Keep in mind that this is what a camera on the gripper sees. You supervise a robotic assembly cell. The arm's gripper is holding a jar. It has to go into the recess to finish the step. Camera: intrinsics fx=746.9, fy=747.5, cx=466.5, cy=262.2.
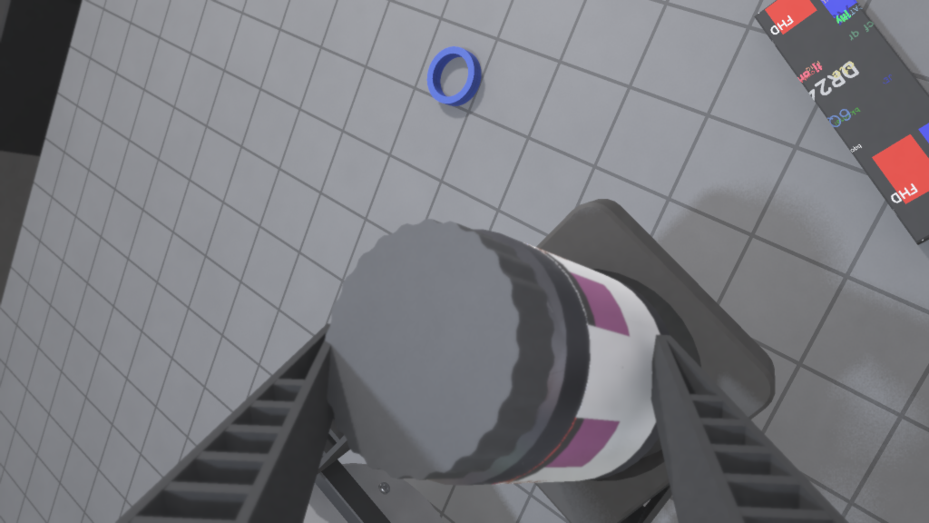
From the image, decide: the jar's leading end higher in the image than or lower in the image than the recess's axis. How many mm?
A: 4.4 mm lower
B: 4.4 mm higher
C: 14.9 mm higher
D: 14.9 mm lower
B
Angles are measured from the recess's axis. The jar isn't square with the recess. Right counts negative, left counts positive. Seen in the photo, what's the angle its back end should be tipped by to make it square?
-18°
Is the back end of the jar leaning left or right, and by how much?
Left, 18°
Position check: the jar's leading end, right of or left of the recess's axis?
right
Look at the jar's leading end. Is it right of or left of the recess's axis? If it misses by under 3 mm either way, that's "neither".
neither
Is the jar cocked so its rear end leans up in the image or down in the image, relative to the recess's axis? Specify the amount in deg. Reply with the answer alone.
up, 18°
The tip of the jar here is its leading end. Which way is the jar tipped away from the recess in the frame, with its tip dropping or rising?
dropping
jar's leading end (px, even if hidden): (583, 375)
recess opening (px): (588, 376)
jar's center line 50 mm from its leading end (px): (470, 355)
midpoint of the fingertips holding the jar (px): (496, 355)
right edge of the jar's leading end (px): (672, 384)
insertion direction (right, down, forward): [0.37, -0.14, 0.92]
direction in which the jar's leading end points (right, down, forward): [0.61, 0.20, 0.76]
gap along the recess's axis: 13.4 mm
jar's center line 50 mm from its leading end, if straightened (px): (529, 443)
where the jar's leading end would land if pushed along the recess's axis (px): (594, 362)
